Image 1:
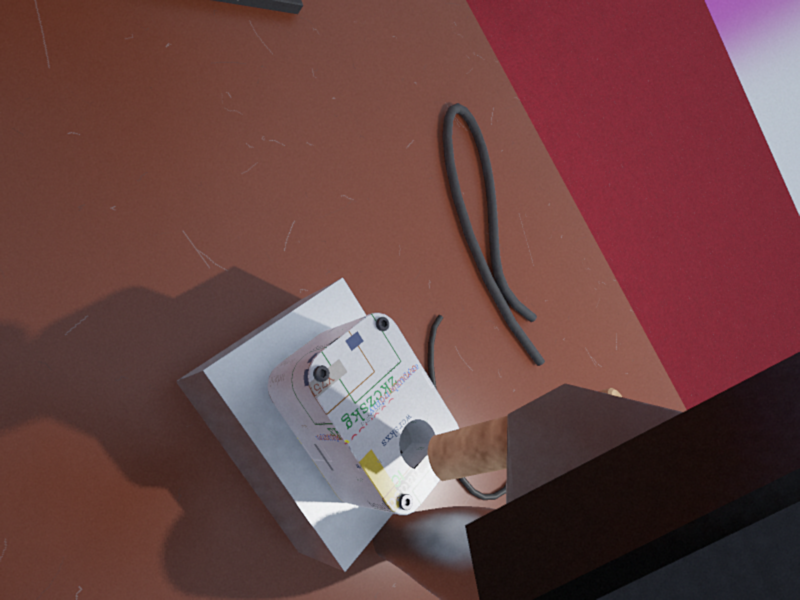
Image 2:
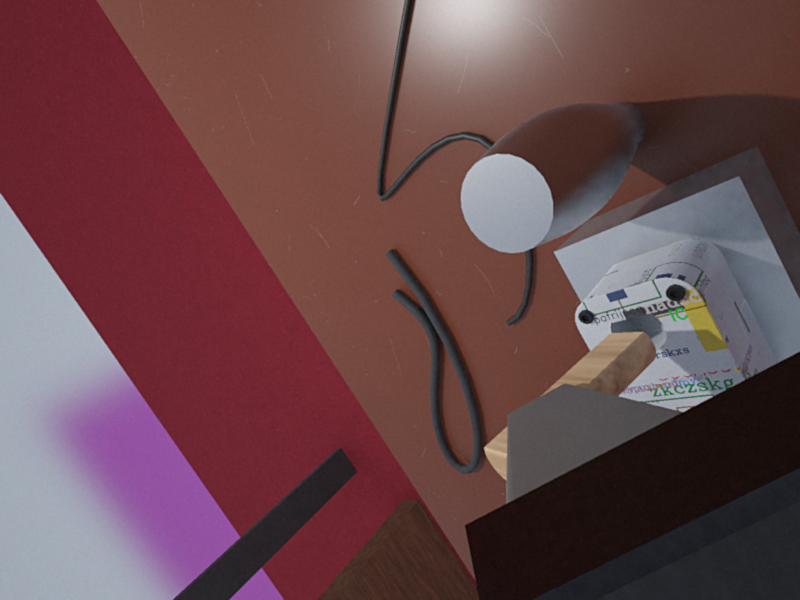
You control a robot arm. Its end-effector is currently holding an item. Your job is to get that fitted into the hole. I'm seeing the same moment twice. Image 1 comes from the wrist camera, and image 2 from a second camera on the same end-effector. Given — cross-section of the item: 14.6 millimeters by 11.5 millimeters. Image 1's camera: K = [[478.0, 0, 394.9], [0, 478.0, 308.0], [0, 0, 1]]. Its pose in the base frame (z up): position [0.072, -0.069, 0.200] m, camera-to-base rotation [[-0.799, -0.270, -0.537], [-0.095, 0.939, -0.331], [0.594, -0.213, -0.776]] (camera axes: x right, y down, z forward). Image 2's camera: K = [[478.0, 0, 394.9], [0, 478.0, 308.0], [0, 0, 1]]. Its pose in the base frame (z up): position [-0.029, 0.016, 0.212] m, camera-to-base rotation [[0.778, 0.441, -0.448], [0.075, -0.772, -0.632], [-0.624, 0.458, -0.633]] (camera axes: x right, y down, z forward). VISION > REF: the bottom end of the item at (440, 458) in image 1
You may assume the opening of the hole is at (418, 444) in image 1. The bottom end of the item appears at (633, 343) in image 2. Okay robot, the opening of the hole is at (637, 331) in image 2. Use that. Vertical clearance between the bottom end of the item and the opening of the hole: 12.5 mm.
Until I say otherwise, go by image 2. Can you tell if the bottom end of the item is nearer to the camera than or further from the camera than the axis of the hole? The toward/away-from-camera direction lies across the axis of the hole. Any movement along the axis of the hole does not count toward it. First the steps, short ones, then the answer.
Image 2: tip at (633, 343), hole at (637, 331)
Image 1: tip at (440, 458), hole at (418, 444)
Let g be the gap along the axis, d the offset away from image 2's camera, and s the offset to the right in image 2
s ≈ 0.7 mm
In image 2 it looks 3.5 mm out along the axis: 0.56 g + 0.83 d = 3.5
In image 1 it looks 4.2 mm across the axis (down is positive): -0.99 d - 0.15 s = 4.2
Solving: g = 12.7 mm, d = -4.3 mm
=> nearer
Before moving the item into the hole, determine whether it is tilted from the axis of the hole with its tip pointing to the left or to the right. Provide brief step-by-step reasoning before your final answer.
Tip at (633, 343)
50 mm back along its center line: (521, 449)
If it were straight, that would be at (566, 451)
The difference has a component of 41.1 px to the left
At about 4.42 px/mm, that's 41.1 / 4.42 = 9.3 mm
Its rear end leans asin(9.3 / 50) = 11° that way, so its tip points to the right
=> right
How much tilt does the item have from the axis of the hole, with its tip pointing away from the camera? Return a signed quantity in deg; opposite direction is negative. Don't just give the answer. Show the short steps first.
If it were straight, the item would be seen about 36° from end-on
It's seen about 50° from end-on
Its rear end leans 50 - 36 = 14° further from the camera, so its tip points nearer to the camera
=> -14
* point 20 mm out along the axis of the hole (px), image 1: (460, 444)
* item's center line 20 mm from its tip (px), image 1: (495, 445)
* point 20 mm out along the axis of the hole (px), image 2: (617, 365)
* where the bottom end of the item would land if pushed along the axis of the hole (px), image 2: (645, 323)
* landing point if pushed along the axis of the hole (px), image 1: (415, 457)
